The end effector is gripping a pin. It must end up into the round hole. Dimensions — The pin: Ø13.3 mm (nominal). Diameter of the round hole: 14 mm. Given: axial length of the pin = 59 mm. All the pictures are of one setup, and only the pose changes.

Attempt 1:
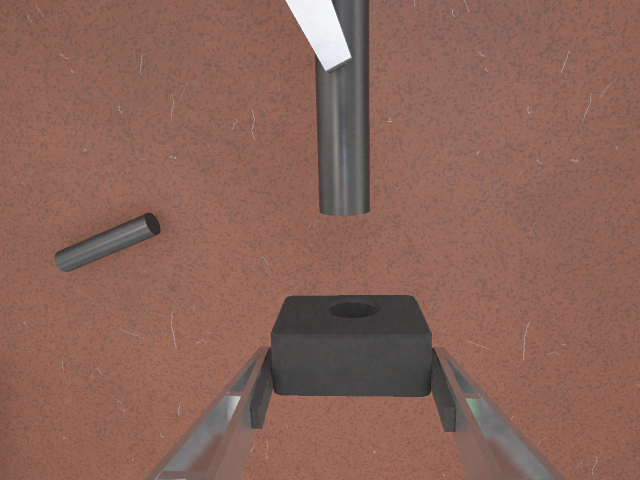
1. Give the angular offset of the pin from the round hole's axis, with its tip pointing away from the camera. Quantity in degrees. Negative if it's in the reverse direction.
3
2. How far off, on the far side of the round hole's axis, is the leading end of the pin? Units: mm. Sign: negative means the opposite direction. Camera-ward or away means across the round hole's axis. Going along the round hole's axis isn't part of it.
-5.2
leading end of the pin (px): [344, 211]
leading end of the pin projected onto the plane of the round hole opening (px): [346, 314]
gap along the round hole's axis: 28.5 mm

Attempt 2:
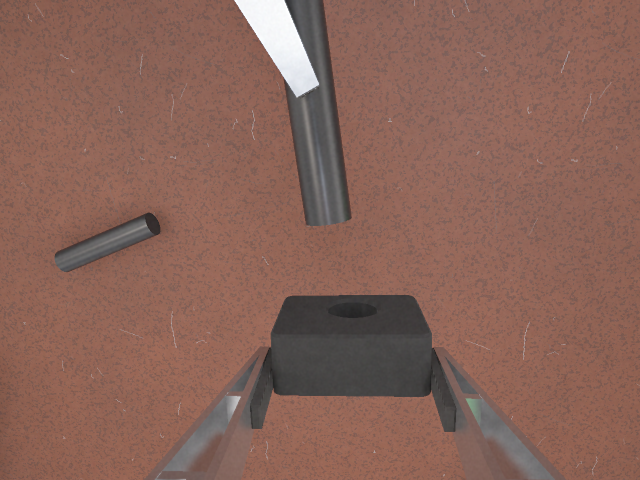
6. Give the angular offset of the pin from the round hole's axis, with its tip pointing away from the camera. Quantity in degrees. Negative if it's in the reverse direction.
2
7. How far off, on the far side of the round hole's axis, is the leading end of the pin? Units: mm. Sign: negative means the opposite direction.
3.8
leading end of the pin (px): [328, 220]
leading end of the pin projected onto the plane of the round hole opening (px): [330, 303]
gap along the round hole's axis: 24.7 mm

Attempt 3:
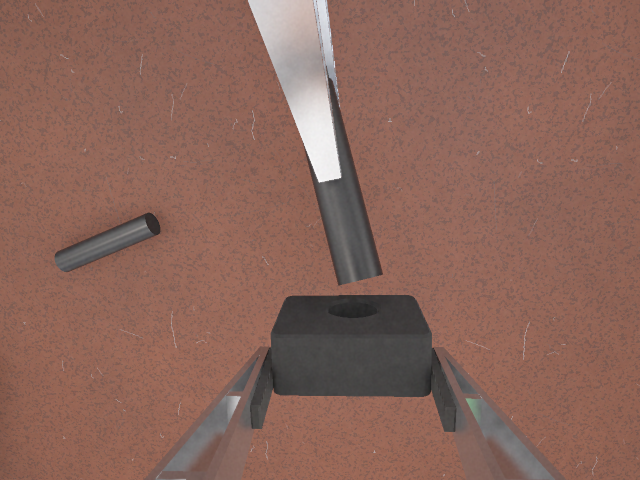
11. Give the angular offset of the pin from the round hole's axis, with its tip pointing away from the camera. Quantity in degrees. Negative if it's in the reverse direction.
-16
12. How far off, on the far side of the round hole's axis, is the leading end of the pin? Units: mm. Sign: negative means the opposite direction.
1.9
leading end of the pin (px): [360, 280]
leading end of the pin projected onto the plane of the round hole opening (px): [360, 305]
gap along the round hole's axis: 7.6 mm

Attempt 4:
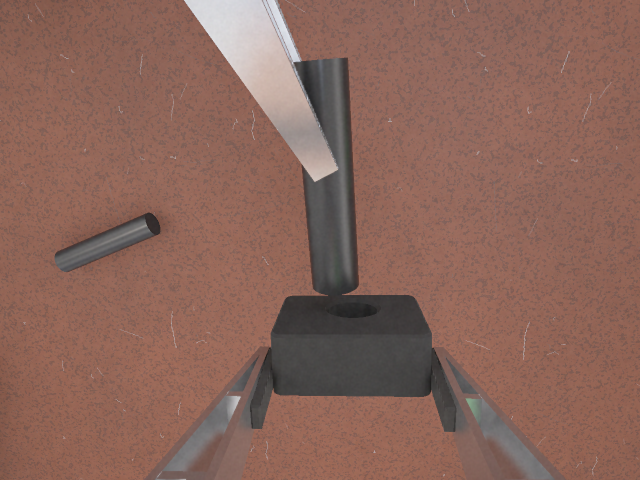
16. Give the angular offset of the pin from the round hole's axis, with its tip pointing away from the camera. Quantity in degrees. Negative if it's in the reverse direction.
10
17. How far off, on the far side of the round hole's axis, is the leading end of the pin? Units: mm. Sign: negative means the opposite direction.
0.1
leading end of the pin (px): [335, 284]
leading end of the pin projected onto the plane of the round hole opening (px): [336, 307]
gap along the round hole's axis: 6.9 mm

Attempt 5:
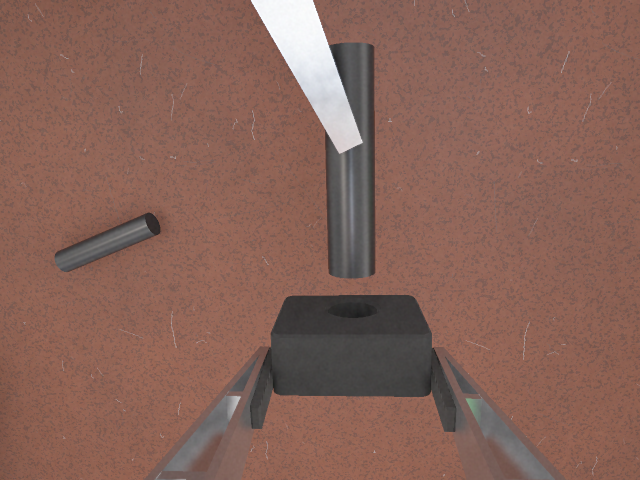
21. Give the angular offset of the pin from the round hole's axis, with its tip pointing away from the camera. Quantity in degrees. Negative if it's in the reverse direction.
0
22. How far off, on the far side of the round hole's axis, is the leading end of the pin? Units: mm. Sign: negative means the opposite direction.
0.2
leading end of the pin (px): [351, 271]
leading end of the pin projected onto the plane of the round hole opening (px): [352, 307]
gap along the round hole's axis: 10.5 mm

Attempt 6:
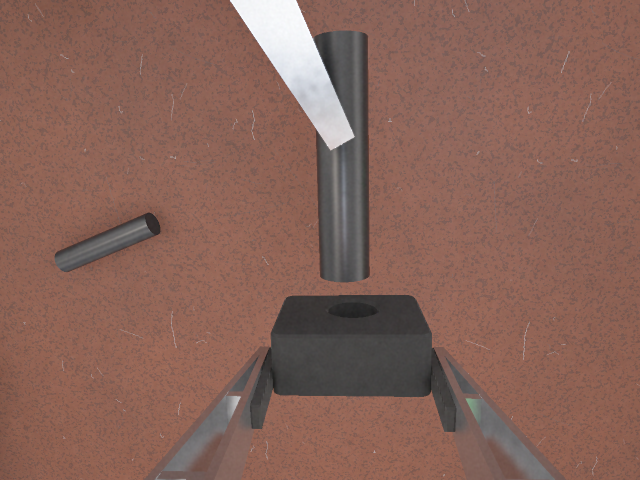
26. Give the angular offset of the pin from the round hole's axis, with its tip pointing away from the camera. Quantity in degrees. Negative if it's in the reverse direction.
0
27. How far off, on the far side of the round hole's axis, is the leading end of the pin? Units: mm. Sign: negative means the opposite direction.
-6.7
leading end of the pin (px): [344, 275]
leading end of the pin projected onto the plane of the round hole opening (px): [345, 316]
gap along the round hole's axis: 11.5 mm
